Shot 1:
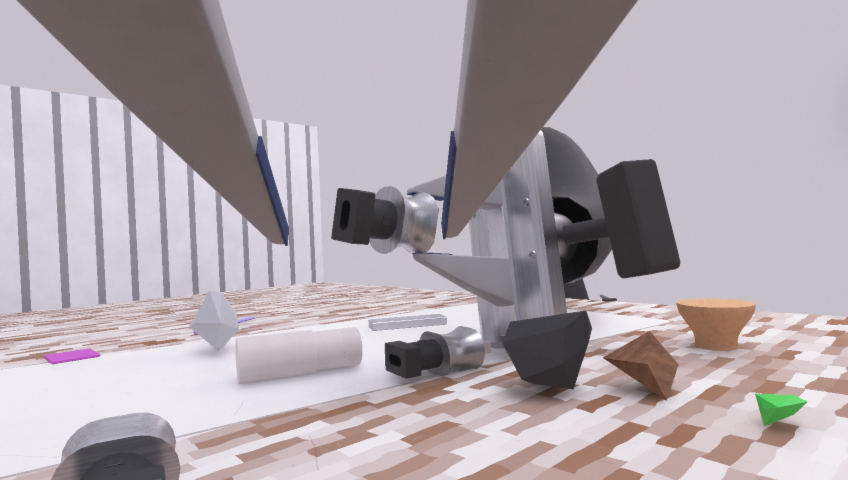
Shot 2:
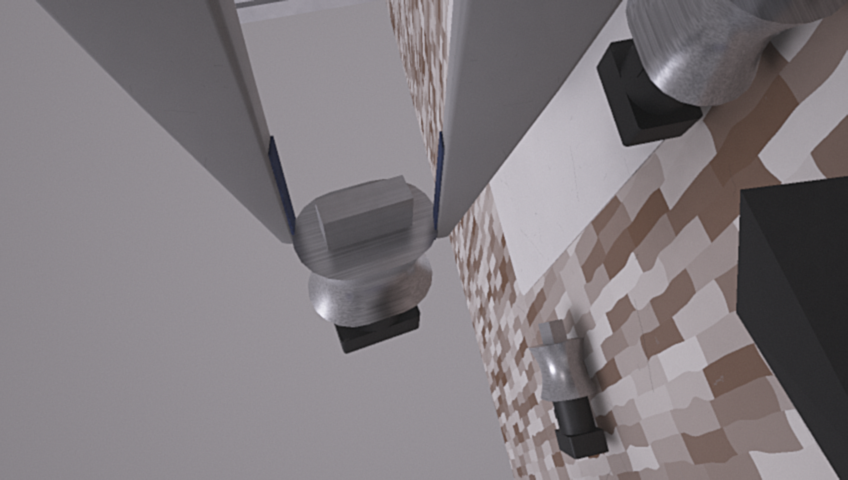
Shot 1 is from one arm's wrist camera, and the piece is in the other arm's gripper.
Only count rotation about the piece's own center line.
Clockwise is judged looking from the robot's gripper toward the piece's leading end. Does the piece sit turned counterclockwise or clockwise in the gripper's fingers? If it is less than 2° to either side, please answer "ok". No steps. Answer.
Counterclockwise
